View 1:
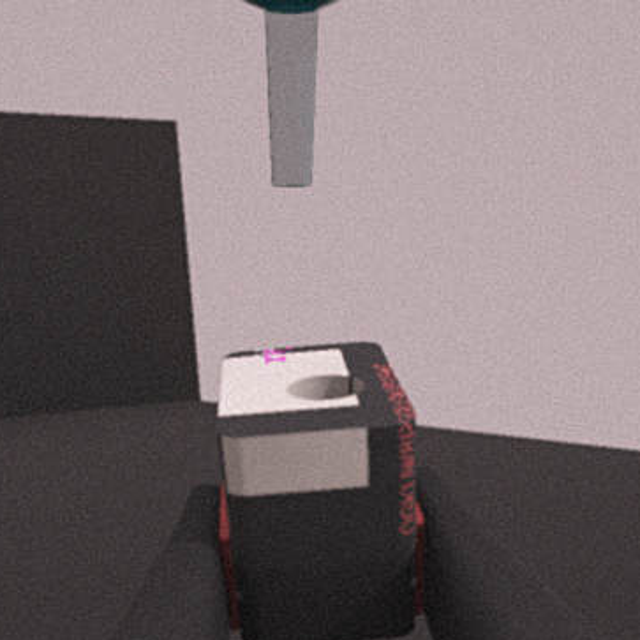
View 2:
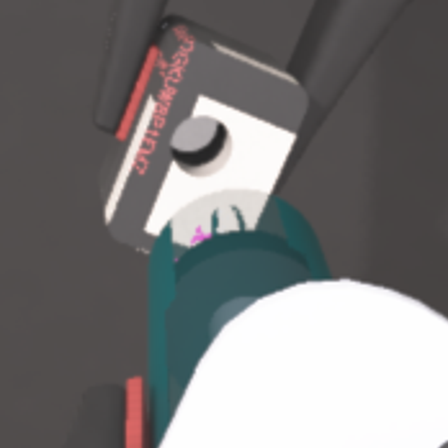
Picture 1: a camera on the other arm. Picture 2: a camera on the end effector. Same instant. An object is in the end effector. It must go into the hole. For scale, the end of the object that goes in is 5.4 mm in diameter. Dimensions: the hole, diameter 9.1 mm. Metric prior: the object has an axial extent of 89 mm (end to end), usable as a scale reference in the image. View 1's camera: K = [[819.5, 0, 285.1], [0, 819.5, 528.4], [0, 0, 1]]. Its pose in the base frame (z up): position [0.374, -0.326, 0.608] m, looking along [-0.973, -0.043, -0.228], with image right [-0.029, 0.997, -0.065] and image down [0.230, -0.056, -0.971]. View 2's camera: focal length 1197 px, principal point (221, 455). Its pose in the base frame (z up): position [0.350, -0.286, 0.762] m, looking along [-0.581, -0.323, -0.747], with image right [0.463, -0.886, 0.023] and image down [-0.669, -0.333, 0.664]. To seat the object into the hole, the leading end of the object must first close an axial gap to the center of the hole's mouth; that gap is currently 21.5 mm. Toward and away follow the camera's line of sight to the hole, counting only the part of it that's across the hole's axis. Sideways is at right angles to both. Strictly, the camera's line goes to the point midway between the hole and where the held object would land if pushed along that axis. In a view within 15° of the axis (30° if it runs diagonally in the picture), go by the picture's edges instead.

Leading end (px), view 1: (292, 186)
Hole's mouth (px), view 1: (325, 387)
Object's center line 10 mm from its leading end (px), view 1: (291, 80)
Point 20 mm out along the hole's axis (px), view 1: (316, 203)
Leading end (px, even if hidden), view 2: (226, 220)
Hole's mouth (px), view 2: (201, 146)
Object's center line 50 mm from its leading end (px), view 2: (257, 391)
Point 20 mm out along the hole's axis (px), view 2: (221, 183)
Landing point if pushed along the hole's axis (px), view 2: (205, 177)
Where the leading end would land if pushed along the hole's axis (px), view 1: (303, 377)
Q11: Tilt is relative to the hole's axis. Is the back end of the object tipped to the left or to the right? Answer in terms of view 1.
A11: right
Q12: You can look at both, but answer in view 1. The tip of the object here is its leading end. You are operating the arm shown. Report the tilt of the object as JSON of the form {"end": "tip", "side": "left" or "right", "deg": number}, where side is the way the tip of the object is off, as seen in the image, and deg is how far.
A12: {"end": "tip", "side": "left", "deg": 4}
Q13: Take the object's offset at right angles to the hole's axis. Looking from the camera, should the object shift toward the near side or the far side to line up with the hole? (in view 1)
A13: Near side
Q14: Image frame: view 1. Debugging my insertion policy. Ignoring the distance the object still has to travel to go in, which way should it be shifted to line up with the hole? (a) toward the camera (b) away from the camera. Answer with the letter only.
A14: a
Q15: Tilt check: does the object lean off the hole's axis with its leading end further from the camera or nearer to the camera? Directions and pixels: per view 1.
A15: Nearer
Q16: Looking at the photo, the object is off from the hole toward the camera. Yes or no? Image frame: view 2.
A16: No
